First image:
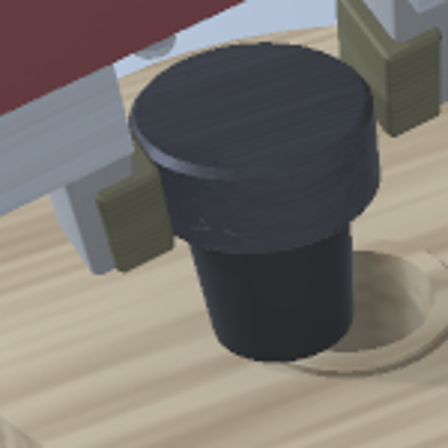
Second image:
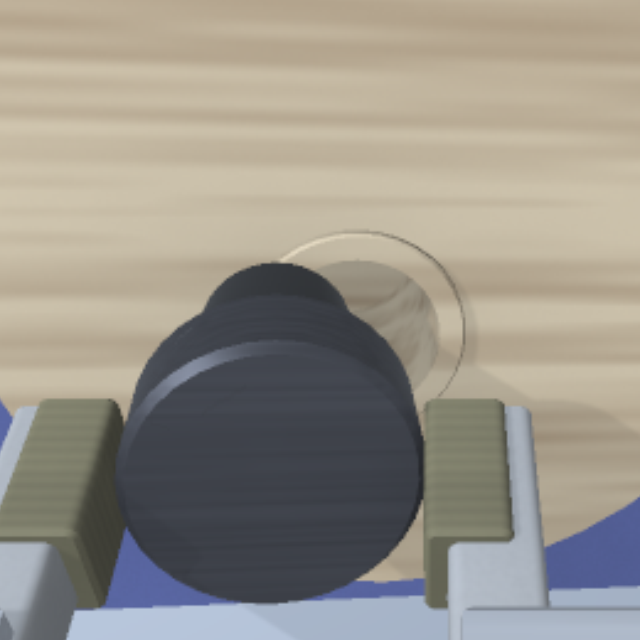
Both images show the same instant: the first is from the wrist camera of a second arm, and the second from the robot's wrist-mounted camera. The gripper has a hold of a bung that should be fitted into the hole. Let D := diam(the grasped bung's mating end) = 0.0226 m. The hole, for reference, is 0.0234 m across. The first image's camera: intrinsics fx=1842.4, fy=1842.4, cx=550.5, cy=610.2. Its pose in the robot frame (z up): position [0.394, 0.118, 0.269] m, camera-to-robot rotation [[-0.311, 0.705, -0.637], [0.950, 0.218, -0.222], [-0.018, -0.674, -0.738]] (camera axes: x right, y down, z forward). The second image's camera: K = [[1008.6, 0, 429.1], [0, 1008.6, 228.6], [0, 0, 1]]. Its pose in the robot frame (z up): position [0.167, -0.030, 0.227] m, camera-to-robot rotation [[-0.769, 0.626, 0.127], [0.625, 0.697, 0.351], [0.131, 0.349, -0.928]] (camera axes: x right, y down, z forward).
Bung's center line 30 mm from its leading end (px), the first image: (255, 135)

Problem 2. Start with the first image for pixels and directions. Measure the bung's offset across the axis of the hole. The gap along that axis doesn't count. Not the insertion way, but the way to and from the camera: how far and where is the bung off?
2.2 mm too close to the camera

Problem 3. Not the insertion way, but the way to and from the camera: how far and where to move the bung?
2.2 mm farther from the camera
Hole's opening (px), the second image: (354, 340)
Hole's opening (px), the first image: (353, 300)
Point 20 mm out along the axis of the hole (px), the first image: (339, 182)
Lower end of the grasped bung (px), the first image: (283, 317)

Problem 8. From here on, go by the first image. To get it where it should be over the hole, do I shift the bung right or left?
right

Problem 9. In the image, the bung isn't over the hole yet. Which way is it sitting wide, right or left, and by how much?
Left, 10.3 mm

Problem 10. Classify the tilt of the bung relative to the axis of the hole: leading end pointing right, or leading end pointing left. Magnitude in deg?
0°
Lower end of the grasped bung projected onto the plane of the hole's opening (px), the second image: (276, 331)
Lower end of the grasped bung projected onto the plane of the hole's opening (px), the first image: (283, 318)
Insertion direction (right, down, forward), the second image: [-0.13, -0.35, 0.93]
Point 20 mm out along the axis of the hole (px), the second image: (365, 417)
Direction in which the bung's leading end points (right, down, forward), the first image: [0.01, 0.68, 0.74]
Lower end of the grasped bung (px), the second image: (276, 332)

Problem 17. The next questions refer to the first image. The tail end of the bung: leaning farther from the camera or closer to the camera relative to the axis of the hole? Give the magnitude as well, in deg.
0°

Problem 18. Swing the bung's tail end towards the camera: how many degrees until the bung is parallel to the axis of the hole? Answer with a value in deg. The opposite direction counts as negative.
0

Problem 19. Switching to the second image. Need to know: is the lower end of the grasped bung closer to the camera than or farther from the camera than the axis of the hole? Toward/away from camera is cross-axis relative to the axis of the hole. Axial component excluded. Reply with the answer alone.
Closer
